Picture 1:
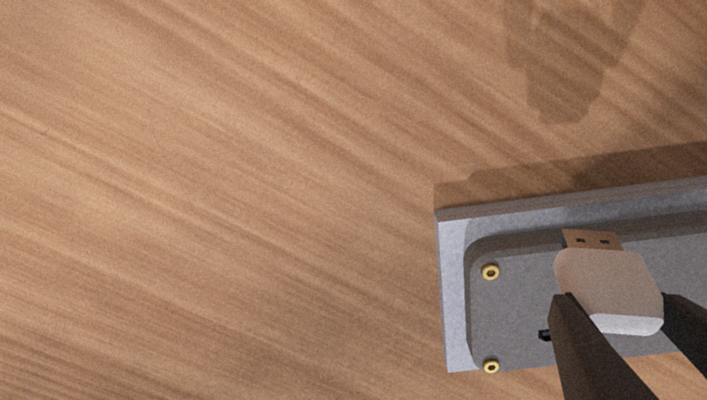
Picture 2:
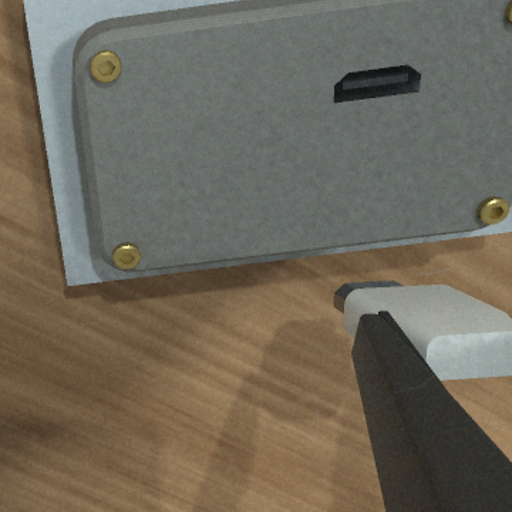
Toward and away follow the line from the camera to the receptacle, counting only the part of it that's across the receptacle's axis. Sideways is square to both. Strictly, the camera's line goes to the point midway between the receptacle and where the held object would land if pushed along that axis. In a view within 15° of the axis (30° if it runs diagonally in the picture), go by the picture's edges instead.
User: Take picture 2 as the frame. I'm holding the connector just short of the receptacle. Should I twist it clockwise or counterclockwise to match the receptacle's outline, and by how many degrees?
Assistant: Counterclockwise, 8 degrees.
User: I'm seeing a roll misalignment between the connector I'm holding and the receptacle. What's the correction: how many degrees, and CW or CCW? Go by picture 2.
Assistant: 8° CCW
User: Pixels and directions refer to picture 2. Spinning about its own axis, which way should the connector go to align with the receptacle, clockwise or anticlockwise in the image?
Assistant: It should go anticlockwise.
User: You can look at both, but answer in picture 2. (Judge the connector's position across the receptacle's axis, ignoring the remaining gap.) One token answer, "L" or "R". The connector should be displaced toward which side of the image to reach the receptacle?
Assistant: R
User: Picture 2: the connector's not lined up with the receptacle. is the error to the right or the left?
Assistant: to the left
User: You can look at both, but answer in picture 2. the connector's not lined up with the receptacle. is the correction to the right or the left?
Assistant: to the right
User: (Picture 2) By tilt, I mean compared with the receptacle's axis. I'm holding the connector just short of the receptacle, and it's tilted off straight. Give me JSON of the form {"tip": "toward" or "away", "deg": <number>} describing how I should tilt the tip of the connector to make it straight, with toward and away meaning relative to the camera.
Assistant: {"tip": "toward", "deg": 7}
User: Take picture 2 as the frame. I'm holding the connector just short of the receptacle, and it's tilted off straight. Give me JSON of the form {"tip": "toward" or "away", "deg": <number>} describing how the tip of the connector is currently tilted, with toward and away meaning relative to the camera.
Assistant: {"tip": "away", "deg": 7}
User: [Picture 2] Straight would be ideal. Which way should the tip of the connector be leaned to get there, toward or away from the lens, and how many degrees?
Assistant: Toward the lens, 7°
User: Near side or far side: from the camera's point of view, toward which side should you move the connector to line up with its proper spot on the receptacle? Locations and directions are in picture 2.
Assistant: Near side
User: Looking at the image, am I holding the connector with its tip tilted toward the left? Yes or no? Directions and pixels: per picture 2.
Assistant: Yes
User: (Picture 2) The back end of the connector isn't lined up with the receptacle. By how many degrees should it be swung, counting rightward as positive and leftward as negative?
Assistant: -16°
